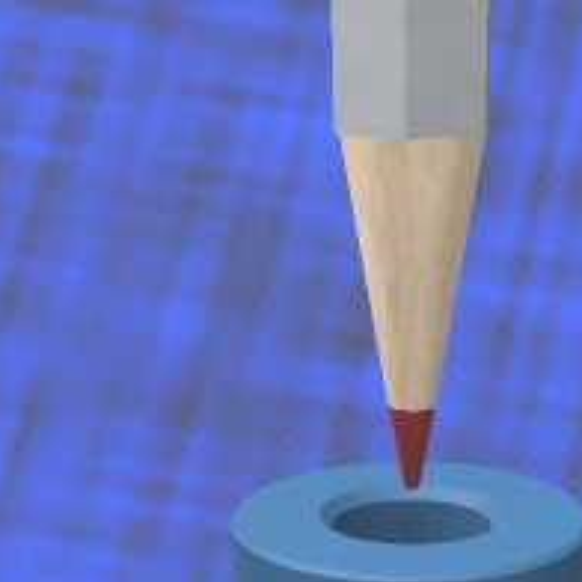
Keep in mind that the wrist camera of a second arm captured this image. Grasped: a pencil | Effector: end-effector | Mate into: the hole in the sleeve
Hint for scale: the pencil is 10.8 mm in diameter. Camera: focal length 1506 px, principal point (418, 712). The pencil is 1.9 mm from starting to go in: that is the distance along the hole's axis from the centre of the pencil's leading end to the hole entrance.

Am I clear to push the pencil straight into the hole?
Yes. It's lined up and straight, so push it straight in.
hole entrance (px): (411, 512)
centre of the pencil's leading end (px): (411, 486)
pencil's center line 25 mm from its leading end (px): (412, 101)
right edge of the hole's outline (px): (492, 513)
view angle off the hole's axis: 71°
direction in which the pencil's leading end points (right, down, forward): [0.00, 0.90, 0.44]
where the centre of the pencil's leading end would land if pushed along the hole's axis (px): (411, 512)
